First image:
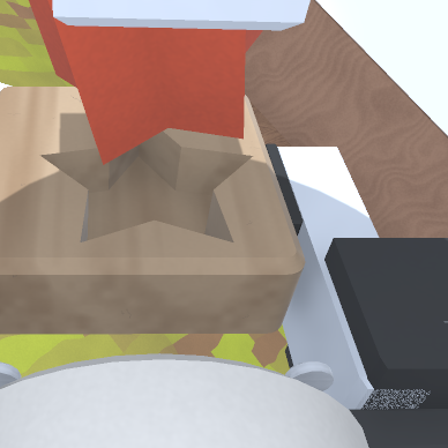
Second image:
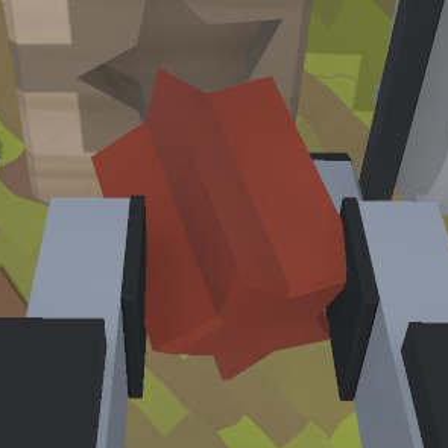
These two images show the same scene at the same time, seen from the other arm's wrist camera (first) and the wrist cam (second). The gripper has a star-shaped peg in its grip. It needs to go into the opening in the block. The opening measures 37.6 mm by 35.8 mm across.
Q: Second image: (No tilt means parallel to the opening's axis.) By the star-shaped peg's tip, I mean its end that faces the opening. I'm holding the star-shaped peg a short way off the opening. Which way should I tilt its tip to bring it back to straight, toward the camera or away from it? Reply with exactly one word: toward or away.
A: away
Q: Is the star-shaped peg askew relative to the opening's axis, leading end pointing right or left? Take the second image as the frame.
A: Left
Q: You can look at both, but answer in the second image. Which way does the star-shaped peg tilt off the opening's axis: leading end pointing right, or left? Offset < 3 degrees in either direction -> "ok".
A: Left
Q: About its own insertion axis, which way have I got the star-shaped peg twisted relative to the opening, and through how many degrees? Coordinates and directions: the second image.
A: Counterclockwise, through 2 degrees.
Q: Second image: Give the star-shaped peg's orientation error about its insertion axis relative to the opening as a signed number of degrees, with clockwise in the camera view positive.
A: -2°
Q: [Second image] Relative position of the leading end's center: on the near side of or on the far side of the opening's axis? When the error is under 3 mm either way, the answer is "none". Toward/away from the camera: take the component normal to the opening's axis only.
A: none
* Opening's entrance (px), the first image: (149, 177)
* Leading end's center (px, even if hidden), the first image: (161, 84)
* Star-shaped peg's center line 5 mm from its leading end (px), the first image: (157, 60)
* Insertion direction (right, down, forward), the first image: [-0.01, 0.68, 0.73]
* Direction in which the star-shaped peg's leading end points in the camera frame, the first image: [0.21, 0.42, 0.89]
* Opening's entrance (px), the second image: (186, 80)
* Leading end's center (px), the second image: (186, 131)
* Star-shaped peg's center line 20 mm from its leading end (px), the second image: (223, 225)
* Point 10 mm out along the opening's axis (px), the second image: (186, 110)
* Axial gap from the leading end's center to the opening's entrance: 17 mm
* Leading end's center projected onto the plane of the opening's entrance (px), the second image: (186, 78)
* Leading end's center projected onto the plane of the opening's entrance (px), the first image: (152, 177)
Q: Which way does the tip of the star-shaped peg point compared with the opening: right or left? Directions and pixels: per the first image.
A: Right
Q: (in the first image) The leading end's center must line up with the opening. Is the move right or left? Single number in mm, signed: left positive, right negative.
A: 0
